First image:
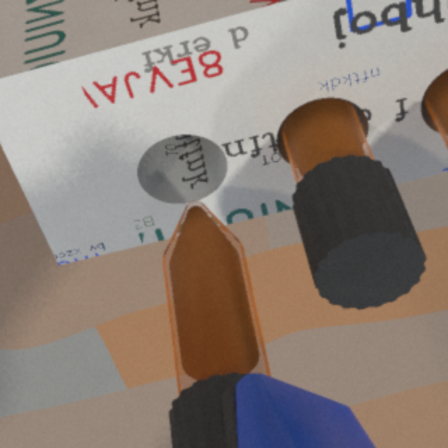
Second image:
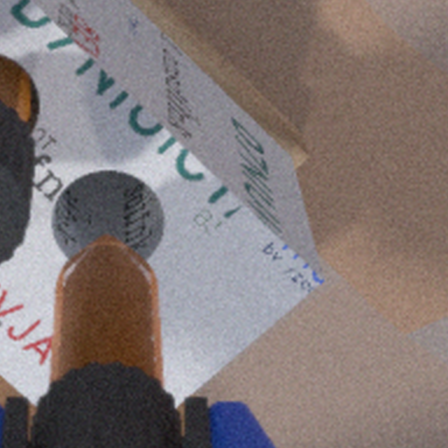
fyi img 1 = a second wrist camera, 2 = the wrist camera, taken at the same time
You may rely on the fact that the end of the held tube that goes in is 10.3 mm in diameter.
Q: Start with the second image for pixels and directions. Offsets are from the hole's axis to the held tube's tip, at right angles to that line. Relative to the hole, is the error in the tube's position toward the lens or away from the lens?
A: Toward the lens

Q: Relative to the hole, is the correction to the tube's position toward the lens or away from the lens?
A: Away from the lens
